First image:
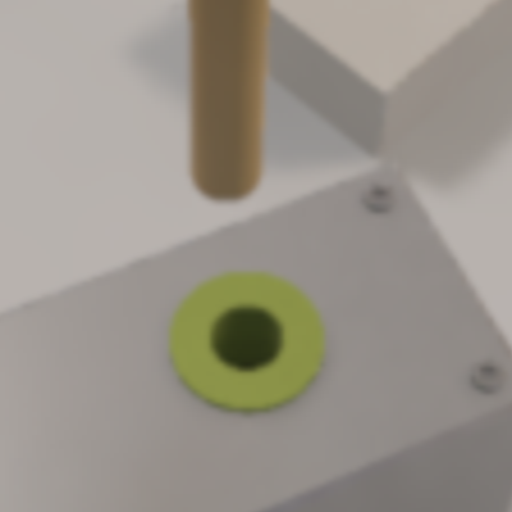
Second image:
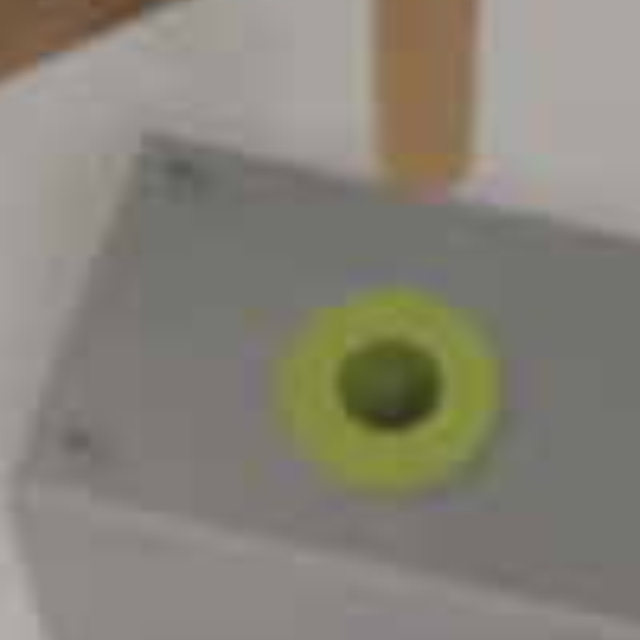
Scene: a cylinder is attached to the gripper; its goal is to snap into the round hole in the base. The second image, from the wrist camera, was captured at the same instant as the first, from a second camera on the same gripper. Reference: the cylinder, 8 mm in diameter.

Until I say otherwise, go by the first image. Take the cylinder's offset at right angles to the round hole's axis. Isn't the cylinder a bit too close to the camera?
Yes

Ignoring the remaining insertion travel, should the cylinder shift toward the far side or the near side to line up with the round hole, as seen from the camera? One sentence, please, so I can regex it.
It should shift toward the far side.

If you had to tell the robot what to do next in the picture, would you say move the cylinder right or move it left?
I'd say move it right.

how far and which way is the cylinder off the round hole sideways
3.1 mm left

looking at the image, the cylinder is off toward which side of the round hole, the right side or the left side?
the left side
